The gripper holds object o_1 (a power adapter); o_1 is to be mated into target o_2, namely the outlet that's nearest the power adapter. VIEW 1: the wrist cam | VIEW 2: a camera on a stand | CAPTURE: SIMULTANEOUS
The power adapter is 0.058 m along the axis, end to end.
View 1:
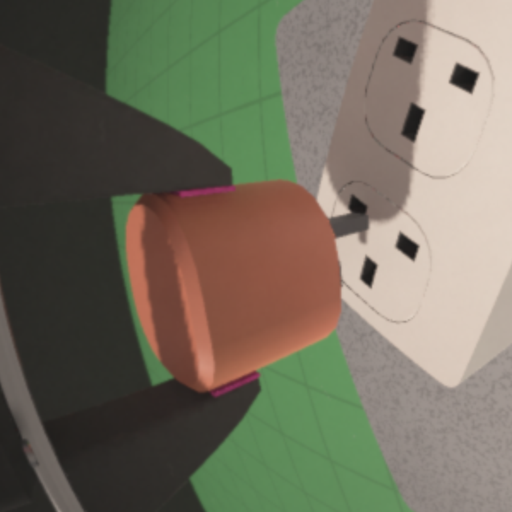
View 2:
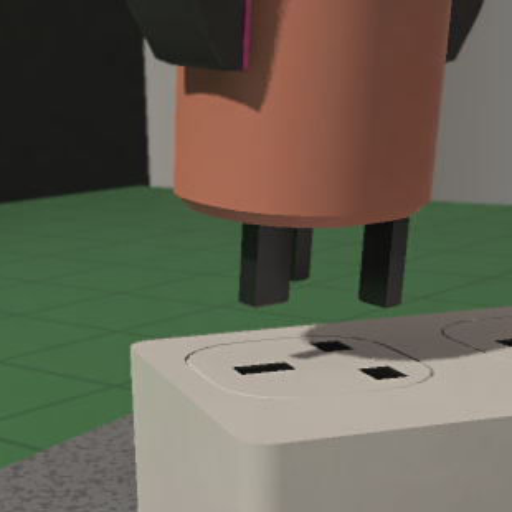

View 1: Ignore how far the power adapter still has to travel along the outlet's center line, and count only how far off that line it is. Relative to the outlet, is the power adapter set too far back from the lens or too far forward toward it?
Too far back from the lens, 4 mm.
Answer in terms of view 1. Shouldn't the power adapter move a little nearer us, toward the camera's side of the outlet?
Yes
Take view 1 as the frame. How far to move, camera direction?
4 mm toward the camera.
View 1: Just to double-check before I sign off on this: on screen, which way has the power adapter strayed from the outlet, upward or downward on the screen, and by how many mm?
Upward, 4 mm
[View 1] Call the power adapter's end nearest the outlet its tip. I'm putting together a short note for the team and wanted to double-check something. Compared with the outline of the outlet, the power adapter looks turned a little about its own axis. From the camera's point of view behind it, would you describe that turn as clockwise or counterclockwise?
Counterclockwise
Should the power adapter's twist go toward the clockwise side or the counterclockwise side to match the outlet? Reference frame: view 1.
clockwise
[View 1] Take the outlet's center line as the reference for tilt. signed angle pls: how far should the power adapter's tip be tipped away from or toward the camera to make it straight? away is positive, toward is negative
-5.3°
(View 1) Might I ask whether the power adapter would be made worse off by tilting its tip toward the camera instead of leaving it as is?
No
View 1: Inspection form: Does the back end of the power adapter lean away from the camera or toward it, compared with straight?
The back end leans 5.3° toward the camera.
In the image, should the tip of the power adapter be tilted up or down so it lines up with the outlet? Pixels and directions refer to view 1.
down
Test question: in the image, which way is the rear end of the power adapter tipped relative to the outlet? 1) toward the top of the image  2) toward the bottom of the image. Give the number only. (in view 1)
2
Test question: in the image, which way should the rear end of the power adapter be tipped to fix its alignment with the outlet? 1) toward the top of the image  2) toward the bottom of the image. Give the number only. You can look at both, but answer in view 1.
1
